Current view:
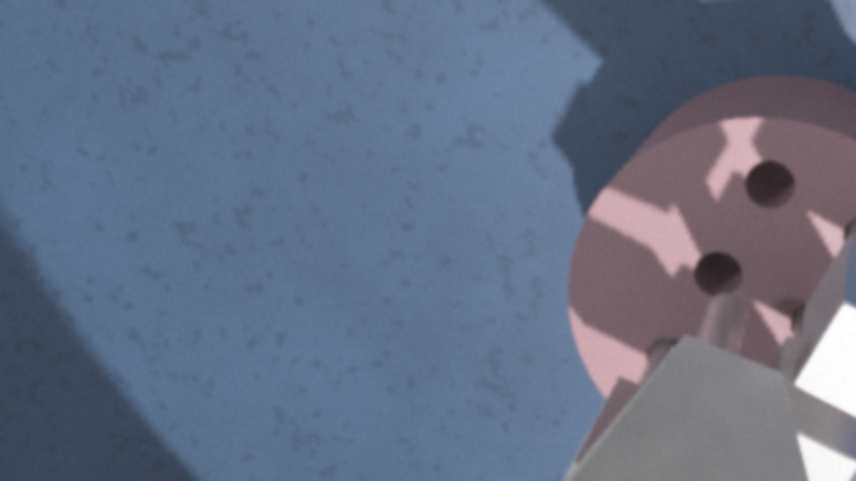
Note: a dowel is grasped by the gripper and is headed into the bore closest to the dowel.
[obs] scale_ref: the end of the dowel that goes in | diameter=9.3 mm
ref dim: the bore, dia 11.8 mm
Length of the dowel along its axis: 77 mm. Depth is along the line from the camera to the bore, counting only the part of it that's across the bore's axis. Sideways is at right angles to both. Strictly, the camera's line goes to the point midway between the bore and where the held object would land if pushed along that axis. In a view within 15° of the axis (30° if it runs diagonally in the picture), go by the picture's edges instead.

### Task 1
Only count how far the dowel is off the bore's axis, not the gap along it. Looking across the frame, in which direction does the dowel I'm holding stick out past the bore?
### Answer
To the right.
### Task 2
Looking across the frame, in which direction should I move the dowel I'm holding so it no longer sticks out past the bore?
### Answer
To the left.
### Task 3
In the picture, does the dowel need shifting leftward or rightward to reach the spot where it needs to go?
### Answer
It needs shifting leftward.
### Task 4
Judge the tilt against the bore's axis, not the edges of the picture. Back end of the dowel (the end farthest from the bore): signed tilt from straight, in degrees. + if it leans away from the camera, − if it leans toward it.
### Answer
-5°
